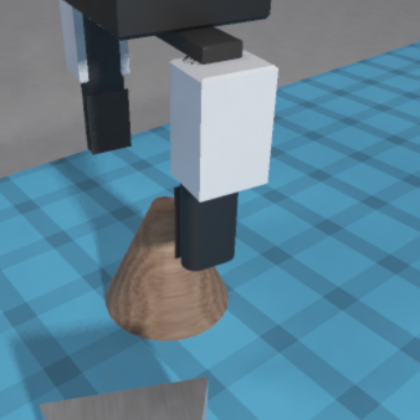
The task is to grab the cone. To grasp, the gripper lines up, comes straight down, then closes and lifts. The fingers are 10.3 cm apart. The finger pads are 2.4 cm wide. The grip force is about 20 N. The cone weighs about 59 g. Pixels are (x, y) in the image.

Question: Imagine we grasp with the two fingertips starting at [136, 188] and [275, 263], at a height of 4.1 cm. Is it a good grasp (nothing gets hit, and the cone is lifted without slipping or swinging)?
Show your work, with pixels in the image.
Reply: Way in: clear.
The fingers overlap it by 1.2 cm from their tips.
They only catch its edge, so the first finger pushes it aside.
Answer: No.
